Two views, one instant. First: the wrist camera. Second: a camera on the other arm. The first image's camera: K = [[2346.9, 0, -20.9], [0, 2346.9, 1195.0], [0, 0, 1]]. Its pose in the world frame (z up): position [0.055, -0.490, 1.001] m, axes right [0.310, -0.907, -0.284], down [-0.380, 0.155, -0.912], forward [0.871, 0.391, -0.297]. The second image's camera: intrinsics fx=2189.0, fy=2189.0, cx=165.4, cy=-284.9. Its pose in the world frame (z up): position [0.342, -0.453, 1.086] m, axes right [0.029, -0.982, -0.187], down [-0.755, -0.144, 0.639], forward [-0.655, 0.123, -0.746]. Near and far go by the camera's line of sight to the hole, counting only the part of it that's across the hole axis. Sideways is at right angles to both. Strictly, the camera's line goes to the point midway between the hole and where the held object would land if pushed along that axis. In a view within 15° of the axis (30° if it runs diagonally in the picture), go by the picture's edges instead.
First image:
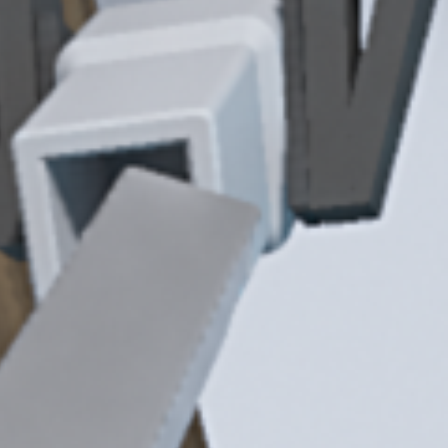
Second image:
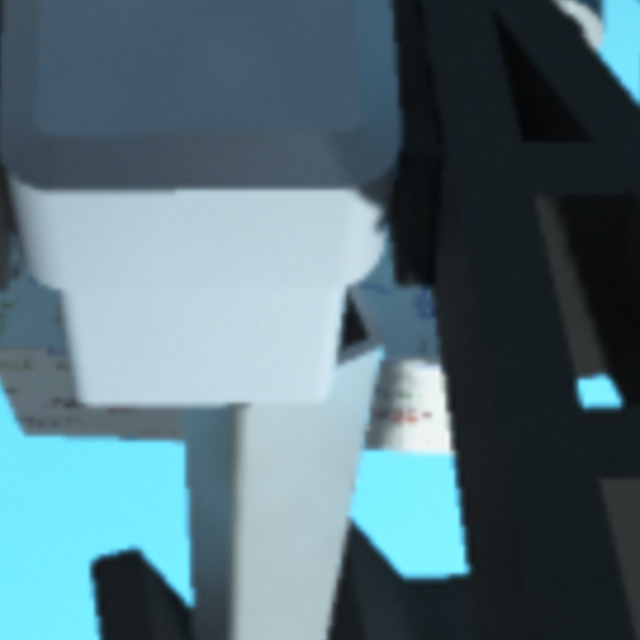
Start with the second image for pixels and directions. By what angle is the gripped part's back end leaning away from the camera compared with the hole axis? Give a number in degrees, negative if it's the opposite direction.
1

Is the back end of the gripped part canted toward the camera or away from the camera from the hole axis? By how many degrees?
Away, 1°

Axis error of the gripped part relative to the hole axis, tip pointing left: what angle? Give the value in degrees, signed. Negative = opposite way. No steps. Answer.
0

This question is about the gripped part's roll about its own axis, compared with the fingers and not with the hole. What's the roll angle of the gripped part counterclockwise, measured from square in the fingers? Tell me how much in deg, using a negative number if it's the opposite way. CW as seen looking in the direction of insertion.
-13

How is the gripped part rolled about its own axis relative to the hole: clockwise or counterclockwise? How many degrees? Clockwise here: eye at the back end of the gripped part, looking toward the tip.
Clockwise, 23°

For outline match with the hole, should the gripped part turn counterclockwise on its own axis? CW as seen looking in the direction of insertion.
Yes

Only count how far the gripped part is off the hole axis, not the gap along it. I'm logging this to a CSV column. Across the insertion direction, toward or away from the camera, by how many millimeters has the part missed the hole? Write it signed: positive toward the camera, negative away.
-1.1

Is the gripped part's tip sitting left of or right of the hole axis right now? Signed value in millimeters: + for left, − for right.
-4.7

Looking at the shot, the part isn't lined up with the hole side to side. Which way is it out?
Right
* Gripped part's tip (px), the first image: [174, 257]
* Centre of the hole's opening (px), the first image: [123, 229]
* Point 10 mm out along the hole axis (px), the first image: [96, 269]
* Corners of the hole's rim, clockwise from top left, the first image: [42, 162], [185, 144], [202, 294], [64, 309]
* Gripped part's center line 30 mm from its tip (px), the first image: [94, 409]
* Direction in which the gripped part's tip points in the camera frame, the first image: [0.22, -0.61, 0.76]
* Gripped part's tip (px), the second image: [278, 302]
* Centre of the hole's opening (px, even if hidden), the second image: [201, 280]
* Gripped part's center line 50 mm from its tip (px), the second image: [264, 511]
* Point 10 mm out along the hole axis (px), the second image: [202, 337]
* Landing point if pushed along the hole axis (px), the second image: [281, 266]
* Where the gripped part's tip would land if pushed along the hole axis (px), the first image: [188, 233]

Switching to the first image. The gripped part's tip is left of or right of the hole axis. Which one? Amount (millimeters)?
Right, 4.2 mm
